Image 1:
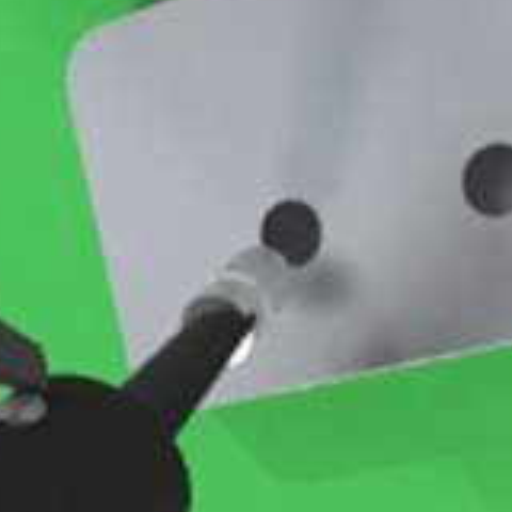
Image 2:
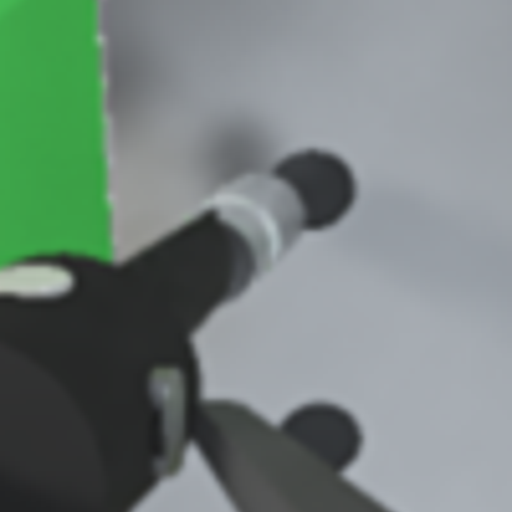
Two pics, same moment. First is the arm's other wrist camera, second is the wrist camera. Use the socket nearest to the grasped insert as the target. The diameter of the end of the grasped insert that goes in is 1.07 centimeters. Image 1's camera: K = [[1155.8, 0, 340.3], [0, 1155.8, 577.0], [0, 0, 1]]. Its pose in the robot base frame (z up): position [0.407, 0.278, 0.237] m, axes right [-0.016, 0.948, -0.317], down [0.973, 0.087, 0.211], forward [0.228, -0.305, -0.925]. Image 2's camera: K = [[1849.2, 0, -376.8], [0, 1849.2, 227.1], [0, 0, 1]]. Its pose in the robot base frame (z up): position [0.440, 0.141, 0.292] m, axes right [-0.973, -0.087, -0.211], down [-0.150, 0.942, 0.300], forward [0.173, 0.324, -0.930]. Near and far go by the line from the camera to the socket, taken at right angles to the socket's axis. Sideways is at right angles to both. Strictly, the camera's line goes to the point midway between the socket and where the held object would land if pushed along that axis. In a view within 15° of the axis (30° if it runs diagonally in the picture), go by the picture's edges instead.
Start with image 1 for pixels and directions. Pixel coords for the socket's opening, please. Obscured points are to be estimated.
[291, 233]
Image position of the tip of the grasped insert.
[262, 278]
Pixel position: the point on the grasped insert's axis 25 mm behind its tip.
[206, 342]
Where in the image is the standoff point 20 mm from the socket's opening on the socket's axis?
[243, 225]
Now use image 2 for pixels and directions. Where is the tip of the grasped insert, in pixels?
[261, 214]
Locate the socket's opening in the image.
[310, 190]
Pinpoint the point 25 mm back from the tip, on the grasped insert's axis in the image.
[197, 270]
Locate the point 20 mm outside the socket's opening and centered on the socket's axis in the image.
[333, 237]
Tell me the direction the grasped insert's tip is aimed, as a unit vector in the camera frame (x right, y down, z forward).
[0.56, -0.26, 0.79]
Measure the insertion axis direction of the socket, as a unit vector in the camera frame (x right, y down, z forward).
[0.21, -0.30, 0.93]
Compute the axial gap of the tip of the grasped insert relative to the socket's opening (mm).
13.3 mm
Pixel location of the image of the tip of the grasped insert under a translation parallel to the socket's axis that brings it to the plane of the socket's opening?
[250, 184]
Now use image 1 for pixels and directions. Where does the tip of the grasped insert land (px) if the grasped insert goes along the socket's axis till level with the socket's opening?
[292, 280]
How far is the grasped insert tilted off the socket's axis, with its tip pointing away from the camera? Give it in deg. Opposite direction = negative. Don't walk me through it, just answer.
5
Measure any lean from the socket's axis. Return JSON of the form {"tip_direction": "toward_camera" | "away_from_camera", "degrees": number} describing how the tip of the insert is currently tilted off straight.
{"tip_direction": "away_from_camera", "degrees": 5}
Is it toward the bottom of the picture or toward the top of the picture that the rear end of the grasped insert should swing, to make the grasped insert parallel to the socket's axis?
Up
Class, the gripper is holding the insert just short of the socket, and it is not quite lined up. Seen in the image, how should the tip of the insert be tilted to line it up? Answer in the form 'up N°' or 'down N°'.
down 22°
